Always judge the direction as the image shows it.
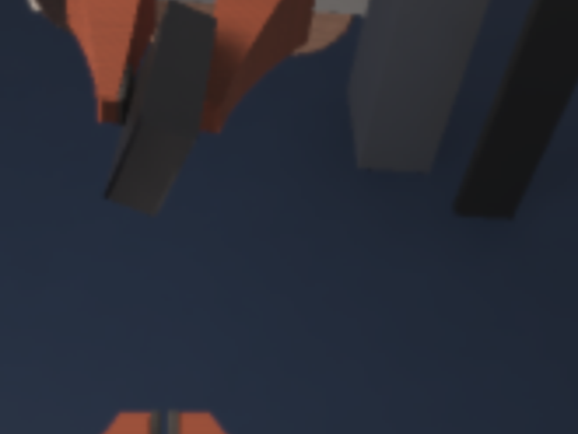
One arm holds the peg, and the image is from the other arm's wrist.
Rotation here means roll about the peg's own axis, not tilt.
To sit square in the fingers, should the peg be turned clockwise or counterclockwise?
counterclockwise
